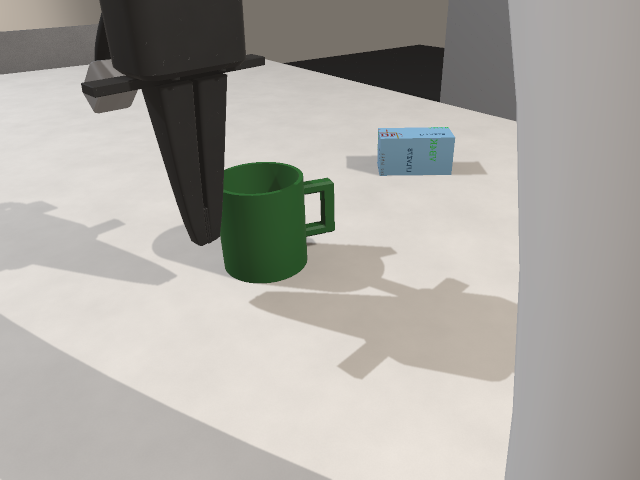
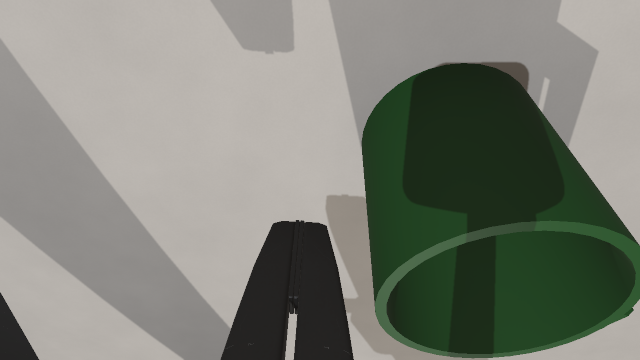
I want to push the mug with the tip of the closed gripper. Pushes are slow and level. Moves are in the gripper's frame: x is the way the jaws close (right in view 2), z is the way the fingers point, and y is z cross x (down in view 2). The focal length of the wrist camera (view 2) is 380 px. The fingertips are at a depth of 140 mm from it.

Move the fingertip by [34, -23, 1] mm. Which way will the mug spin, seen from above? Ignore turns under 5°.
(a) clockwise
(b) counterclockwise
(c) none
a

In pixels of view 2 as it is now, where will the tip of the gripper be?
[403, 189]

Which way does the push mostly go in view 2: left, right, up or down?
right

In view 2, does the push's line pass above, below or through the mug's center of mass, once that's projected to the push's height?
Above it

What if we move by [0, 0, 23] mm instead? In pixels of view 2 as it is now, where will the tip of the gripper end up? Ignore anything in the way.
[303, 185]
